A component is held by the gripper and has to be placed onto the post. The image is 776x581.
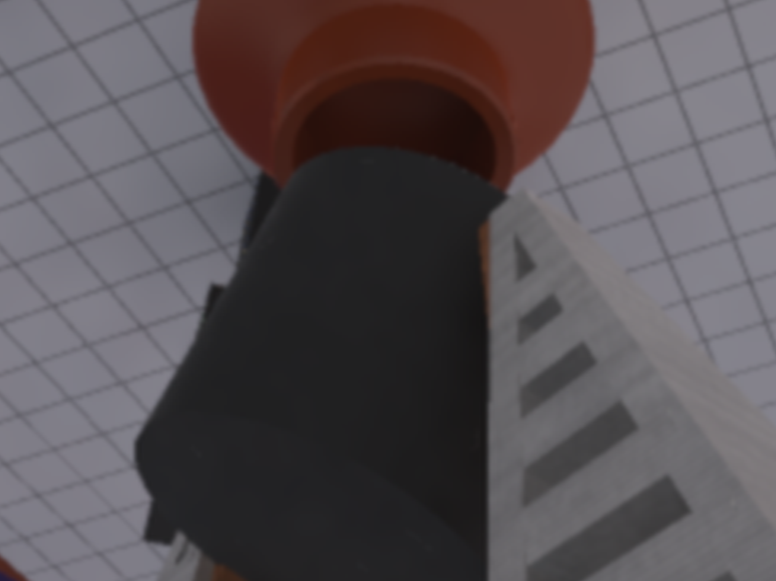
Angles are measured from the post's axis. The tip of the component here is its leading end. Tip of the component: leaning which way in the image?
Right

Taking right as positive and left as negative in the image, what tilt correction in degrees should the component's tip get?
-21°

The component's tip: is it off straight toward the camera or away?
Toward, by 6°.

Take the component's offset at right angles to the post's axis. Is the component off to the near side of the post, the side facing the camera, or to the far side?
far

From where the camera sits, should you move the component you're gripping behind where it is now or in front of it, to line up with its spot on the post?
In front

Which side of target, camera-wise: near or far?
Far.

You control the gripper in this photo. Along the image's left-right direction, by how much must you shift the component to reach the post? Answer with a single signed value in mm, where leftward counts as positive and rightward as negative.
+3 mm
